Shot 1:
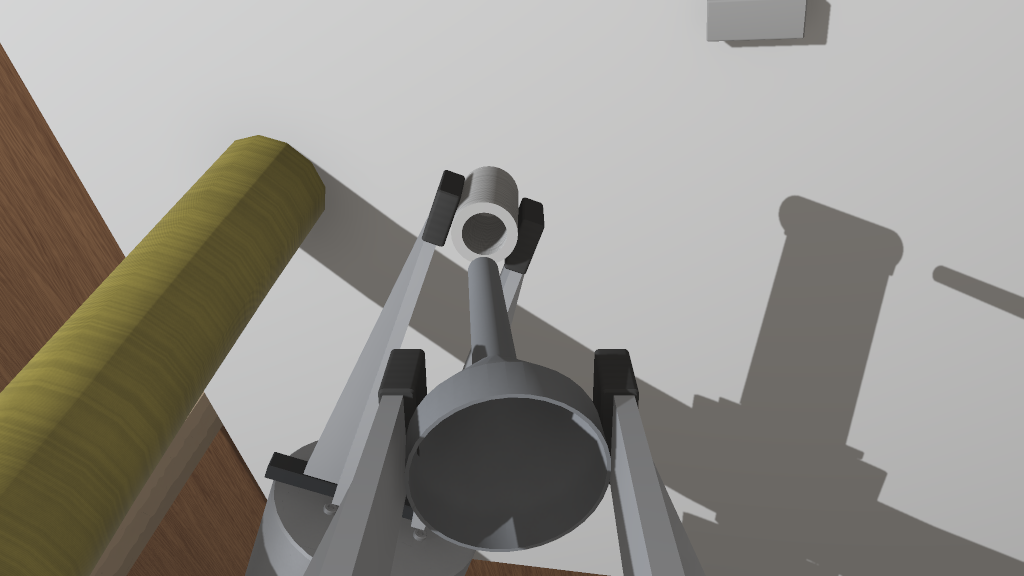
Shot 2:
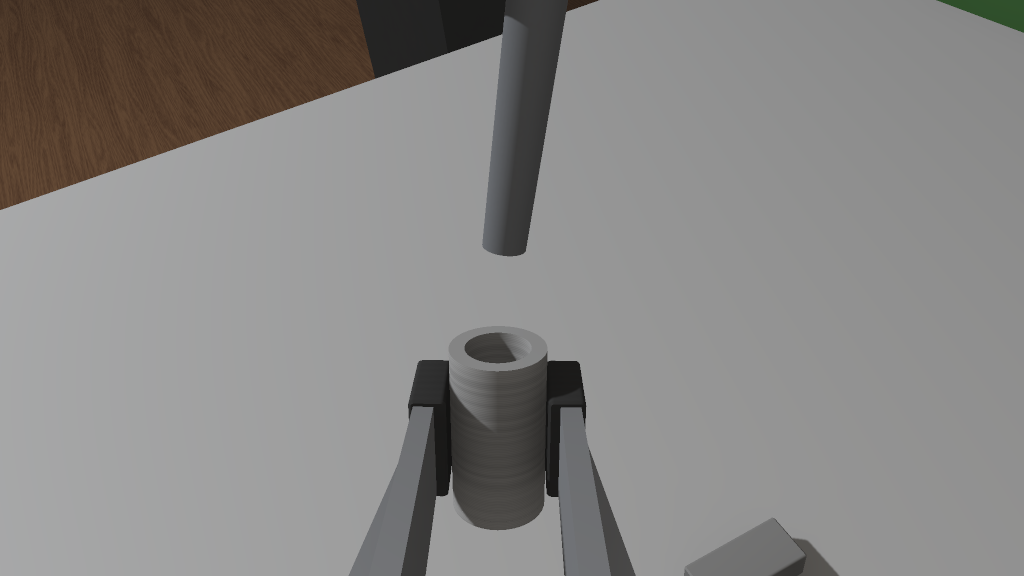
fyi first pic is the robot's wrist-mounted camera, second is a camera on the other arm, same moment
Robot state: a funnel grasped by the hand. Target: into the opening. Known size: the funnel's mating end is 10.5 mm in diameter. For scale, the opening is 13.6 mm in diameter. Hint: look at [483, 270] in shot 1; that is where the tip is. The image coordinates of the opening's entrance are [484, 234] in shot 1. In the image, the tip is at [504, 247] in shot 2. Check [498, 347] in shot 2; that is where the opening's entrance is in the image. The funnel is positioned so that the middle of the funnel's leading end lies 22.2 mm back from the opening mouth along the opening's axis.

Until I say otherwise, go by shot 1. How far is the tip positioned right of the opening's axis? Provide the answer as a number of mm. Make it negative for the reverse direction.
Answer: 0.8

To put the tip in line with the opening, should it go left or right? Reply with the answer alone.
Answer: left
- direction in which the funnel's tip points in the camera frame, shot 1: [-0.09, -0.48, 0.87]
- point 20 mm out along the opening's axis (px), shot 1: [481, 259]

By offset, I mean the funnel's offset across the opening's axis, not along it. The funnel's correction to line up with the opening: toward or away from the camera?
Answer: Toward

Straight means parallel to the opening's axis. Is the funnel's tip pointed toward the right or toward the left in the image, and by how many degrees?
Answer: Toward the left, 6°

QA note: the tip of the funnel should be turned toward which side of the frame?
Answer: Right
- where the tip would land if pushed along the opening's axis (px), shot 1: [486, 240]
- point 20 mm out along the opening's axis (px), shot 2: [497, 254]

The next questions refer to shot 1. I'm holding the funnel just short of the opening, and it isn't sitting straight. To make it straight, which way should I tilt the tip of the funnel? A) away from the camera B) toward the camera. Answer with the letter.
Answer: A

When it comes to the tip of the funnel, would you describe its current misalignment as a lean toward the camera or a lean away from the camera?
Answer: Toward
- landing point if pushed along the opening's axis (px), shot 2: [504, 351]
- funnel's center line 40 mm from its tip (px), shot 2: [532, 31]

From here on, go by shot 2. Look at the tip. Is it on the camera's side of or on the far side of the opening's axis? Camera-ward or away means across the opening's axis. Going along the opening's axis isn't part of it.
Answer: camera's side

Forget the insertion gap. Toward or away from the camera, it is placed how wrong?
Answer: Too much toward the camera
